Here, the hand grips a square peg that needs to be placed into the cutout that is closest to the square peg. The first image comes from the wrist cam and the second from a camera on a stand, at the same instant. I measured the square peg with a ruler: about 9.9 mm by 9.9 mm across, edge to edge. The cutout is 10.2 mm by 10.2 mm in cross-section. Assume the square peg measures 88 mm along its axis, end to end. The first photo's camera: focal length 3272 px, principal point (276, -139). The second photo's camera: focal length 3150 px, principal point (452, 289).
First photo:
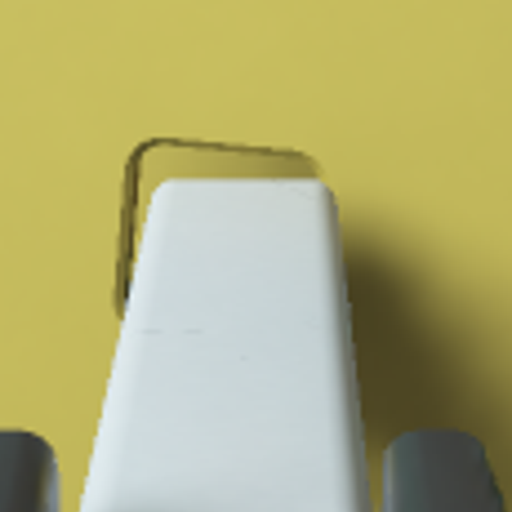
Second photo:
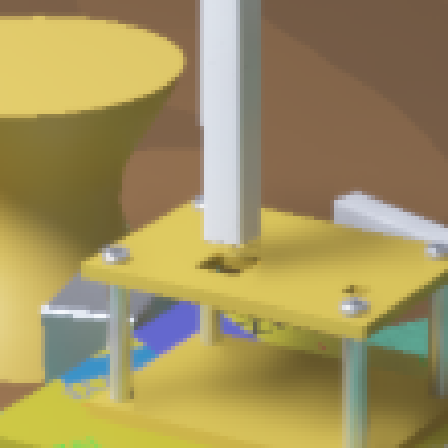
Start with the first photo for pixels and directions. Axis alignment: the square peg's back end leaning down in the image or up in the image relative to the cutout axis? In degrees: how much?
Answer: Up, 1 degree

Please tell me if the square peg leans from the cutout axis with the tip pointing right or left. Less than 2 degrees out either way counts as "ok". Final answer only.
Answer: Left

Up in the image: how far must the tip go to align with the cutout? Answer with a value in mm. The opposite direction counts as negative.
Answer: +0.3

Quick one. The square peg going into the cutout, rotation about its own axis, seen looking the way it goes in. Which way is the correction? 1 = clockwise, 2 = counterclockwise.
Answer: 1

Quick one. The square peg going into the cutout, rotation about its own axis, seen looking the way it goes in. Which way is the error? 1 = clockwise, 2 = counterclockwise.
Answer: 2
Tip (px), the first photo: (244, 271)
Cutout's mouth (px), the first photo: (221, 245)
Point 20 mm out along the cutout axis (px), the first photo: (183, 327)
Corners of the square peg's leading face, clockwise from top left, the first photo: (150, 178), (337, 178), (337, 363), (150, 363)
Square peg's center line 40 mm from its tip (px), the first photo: (234, 456)
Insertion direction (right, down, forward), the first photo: [0.07, -0.08, 0.99]
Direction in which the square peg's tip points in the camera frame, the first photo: [0.00, -0.06, 1.00]
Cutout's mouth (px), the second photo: (228, 262)
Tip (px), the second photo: (232, 238)
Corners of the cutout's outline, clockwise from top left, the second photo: (195, 266), (220, 250), (260, 259), (235, 274)
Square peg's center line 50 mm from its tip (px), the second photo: (230, 10)
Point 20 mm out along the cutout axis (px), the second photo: (225, 175)
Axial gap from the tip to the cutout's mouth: 5.2 mm
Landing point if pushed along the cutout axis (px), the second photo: (233, 260)
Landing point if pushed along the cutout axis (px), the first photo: (251, 251)

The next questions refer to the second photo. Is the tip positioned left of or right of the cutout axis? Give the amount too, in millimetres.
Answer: Right, 1.1 mm

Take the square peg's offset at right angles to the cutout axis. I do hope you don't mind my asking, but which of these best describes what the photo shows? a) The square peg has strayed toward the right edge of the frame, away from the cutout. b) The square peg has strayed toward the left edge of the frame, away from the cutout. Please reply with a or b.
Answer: a

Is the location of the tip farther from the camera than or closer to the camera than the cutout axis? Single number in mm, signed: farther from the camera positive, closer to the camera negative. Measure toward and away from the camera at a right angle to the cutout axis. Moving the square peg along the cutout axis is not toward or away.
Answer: +1.3

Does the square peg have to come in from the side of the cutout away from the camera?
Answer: Yes
